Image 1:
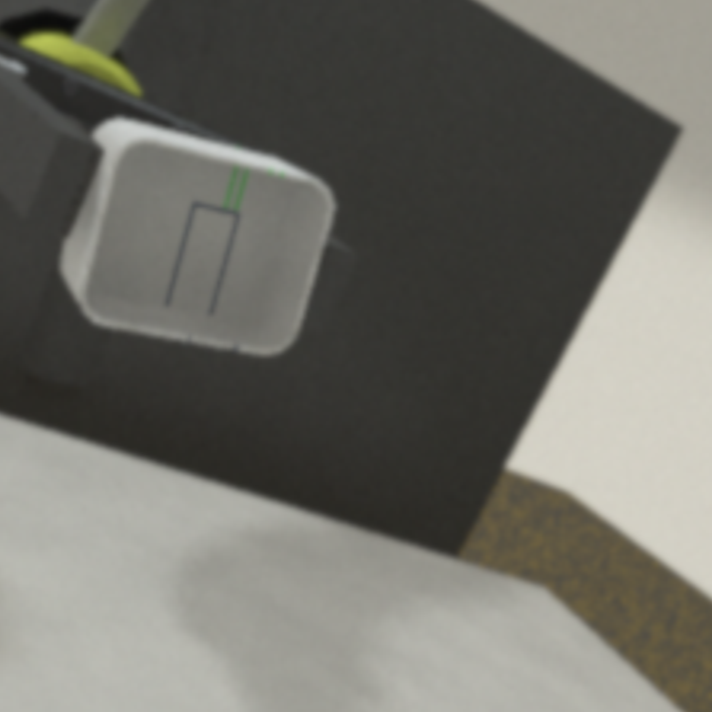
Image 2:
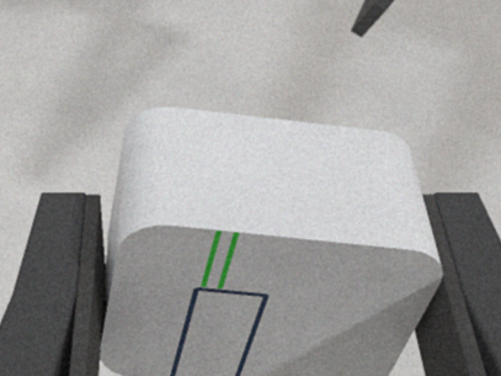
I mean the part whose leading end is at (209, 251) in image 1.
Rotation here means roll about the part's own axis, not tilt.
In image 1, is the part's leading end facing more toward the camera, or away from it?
Toward
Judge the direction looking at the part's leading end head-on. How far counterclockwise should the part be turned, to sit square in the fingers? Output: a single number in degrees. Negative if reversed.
-9
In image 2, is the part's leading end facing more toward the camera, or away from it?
Away
